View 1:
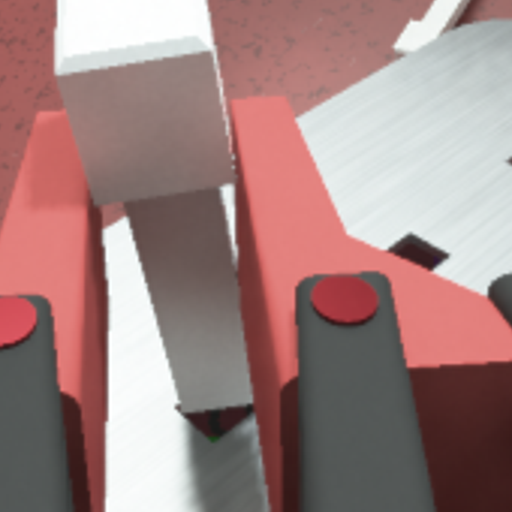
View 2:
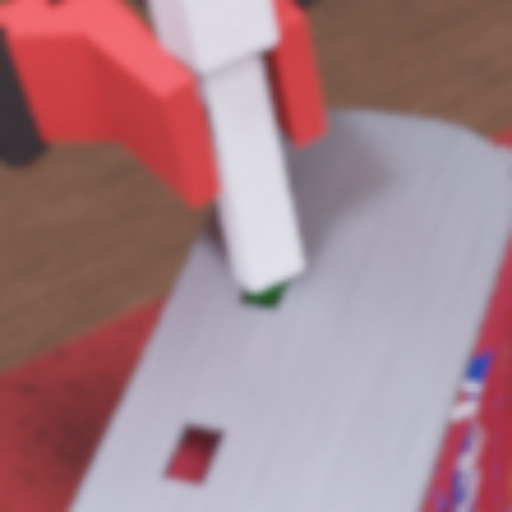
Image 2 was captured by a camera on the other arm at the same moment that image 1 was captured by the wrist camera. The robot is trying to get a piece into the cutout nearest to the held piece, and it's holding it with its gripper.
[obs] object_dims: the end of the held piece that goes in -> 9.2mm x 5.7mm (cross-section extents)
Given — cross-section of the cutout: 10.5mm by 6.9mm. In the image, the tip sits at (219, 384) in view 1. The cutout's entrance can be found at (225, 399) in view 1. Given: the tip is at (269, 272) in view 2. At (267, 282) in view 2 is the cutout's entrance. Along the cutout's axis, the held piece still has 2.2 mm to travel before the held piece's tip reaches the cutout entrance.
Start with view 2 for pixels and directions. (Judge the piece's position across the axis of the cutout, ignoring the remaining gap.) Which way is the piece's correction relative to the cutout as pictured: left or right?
Left
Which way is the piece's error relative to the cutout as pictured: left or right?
Right
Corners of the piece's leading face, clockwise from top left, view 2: (236, 277), (285, 253), (302, 268), (253, 292)
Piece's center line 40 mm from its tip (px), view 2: (220, 51)
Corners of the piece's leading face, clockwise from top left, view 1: (178, 367), (255, 355), (261, 402), (181, 413)
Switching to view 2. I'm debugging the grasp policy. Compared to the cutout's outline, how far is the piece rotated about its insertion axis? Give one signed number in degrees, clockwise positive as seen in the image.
39°
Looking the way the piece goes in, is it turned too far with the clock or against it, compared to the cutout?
With it
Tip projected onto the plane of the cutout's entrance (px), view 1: (220, 398)
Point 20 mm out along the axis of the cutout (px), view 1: (217, 258)
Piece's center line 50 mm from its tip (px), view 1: (145, 75)
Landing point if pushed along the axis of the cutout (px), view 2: (271, 281)
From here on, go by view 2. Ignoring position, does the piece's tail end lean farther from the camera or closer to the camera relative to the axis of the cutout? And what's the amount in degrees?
Farther, 16°
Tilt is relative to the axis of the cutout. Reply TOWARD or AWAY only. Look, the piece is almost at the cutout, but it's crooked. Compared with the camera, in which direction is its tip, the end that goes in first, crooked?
TOWARD
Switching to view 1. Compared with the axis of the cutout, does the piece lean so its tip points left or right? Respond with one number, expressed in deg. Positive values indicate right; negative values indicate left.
6
